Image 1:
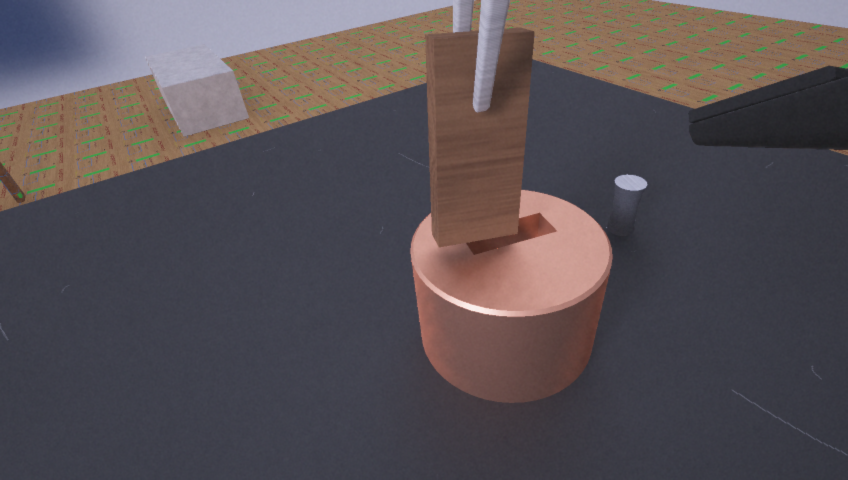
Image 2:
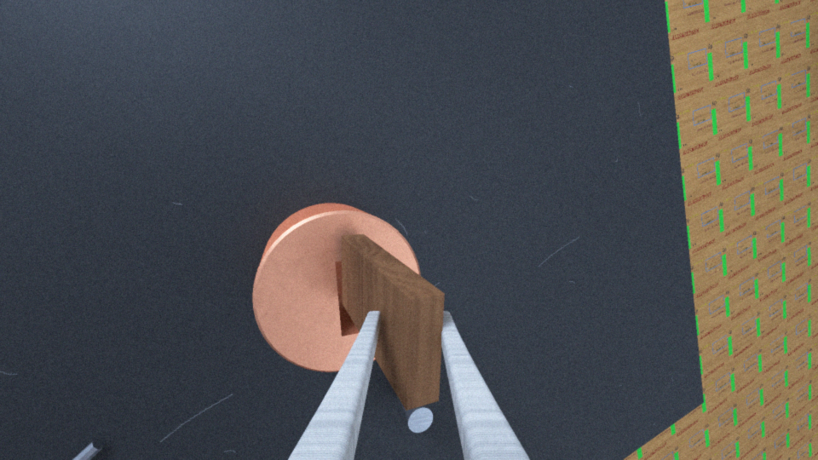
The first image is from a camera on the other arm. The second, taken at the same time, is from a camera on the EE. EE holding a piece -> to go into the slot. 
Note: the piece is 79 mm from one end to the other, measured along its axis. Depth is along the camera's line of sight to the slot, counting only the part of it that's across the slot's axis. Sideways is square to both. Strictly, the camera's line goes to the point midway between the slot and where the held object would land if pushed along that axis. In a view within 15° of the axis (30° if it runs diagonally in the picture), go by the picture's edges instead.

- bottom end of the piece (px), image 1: x=474, y=234
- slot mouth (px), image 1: x=508, y=232
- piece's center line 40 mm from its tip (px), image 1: x=476, y=144
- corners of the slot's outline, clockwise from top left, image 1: x=459, y=234, x=539, y=212, x=557, y=231, x=473, y=255
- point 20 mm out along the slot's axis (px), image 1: x=509, y=194
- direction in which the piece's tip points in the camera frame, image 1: [0.03, 0.84, 0.53]
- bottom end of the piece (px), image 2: x=352, y=269
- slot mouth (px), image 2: x=353, y=297
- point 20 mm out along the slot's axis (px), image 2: x=361, y=311
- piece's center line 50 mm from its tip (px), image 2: x=388, y=311
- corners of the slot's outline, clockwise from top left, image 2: x=335, y=261, x=366, y=257, x=371, y=330, x=341, y=336
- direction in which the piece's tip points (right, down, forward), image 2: [-0.41, -0.20, 0.89]
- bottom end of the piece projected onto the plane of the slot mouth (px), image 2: x=351, y=267
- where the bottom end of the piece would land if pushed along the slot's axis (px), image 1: x=474, y=242

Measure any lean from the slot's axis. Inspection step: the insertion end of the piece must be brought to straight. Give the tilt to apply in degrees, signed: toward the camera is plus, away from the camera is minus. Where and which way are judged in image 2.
-6.0°

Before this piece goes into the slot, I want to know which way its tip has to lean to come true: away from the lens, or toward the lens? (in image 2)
Away from the lens

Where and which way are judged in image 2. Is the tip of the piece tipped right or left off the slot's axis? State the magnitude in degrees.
left, 2.6°

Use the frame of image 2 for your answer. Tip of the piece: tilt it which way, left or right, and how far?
2.6° to the right

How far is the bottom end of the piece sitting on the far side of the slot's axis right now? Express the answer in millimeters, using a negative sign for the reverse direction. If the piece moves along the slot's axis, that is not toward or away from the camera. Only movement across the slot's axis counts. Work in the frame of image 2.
-14.6

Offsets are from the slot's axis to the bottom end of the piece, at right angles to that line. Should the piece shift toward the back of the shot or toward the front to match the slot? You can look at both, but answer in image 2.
Toward the back

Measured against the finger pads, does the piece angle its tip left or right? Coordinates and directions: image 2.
left
